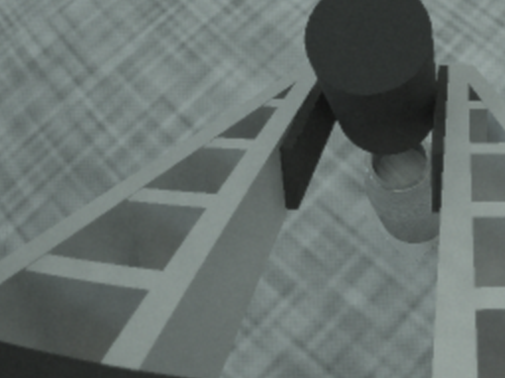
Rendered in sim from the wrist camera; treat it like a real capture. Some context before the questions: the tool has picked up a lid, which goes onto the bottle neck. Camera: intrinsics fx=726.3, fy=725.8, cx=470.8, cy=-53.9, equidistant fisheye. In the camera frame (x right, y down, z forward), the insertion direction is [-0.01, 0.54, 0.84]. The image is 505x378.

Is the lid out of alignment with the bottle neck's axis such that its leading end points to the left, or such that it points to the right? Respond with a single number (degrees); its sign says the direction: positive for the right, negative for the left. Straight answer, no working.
0

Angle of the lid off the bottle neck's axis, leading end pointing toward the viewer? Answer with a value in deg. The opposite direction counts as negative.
0

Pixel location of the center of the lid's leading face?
(387, 106)

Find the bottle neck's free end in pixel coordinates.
(398, 158)

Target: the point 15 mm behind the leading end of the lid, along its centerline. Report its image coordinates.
(377, 71)

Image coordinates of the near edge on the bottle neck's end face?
(408, 189)

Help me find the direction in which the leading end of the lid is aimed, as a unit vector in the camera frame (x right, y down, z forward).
[-0.01, 0.54, 0.84]

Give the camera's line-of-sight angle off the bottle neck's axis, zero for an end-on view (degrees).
17 degrees

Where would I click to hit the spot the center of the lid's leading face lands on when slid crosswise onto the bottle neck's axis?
(382, 106)

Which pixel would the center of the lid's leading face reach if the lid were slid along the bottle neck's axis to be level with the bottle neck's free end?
(402, 158)
